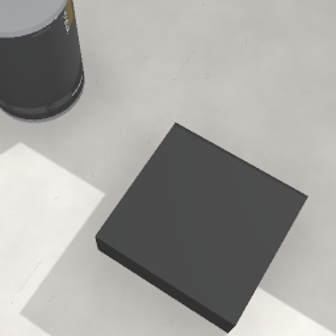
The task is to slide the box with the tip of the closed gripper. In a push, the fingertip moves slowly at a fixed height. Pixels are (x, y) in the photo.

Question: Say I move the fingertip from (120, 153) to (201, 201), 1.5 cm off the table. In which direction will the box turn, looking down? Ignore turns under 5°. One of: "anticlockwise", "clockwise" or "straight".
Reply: clockwise

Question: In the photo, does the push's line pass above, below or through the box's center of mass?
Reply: Above it

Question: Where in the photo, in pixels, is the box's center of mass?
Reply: (200, 223)

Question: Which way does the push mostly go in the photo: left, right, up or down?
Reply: right
